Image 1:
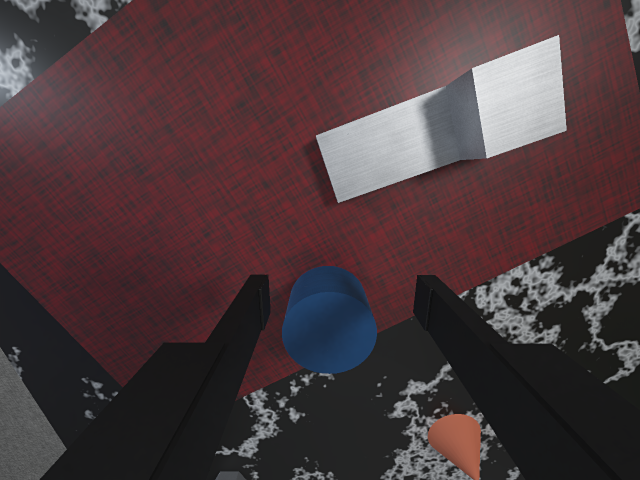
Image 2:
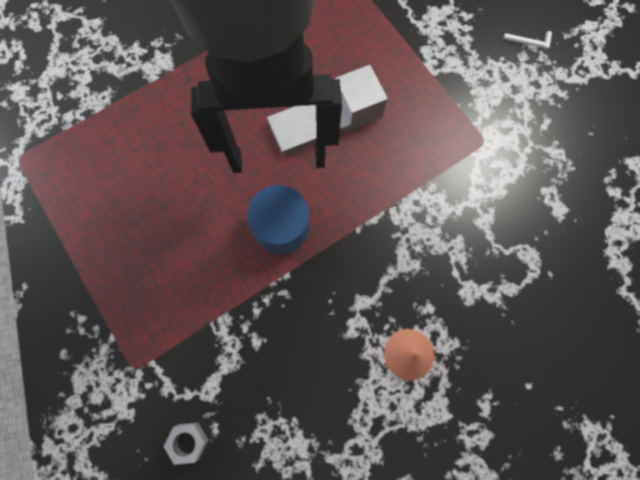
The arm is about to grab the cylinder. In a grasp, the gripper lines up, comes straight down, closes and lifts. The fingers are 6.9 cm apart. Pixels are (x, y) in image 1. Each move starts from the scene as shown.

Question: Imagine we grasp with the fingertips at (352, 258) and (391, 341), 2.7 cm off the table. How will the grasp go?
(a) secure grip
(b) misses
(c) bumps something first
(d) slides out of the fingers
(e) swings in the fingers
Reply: d

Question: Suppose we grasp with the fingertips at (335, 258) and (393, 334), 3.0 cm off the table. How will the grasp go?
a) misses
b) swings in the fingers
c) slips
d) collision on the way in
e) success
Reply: c

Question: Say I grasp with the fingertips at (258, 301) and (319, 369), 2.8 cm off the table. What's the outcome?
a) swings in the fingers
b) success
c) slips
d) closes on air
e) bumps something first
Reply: c

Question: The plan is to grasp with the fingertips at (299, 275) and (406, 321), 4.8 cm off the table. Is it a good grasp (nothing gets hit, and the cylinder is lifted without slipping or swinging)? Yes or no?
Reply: No

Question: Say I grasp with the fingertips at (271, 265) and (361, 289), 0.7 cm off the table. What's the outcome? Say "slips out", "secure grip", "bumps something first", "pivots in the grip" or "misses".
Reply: bumps something first

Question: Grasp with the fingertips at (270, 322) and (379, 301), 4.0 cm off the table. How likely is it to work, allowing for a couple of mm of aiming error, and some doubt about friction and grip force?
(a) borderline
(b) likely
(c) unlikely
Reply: a

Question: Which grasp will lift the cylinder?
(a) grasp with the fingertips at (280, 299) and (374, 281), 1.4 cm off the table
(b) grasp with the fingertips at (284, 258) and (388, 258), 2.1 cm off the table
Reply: (a)

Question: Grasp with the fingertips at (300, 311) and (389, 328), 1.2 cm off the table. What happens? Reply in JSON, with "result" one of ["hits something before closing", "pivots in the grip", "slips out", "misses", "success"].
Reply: {"result": "hits something before closing"}

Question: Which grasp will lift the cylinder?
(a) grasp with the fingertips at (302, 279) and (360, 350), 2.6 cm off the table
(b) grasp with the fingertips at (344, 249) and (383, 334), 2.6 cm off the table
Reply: (a)
